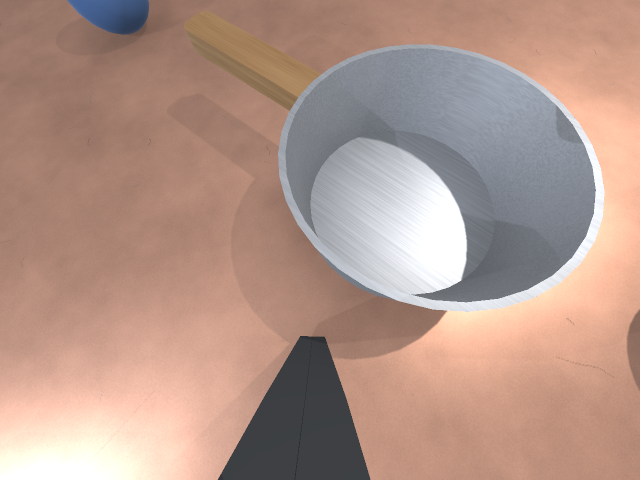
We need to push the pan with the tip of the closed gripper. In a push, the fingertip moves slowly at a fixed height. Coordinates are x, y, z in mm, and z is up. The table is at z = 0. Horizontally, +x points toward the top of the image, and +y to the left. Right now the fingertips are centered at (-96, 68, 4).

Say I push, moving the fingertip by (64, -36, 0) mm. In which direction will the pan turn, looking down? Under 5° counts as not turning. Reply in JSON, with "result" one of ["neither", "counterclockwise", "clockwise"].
{"result": "neither"}

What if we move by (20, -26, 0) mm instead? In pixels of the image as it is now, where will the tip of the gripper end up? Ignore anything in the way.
(357, 305)
